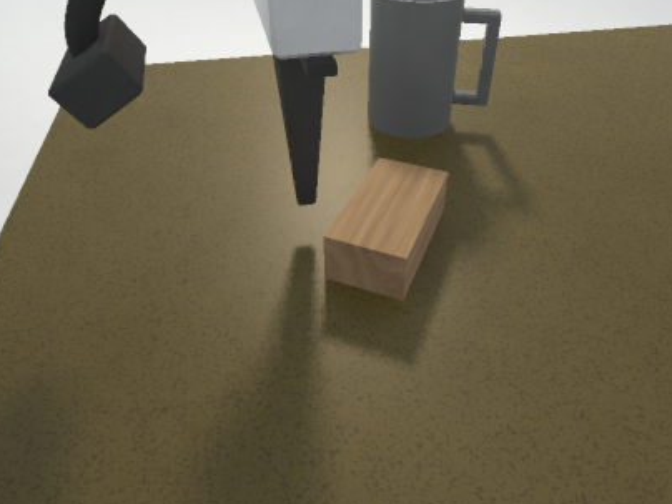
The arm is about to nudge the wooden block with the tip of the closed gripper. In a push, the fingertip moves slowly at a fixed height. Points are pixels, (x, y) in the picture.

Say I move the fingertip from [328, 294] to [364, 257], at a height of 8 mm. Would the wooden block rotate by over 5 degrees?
No.
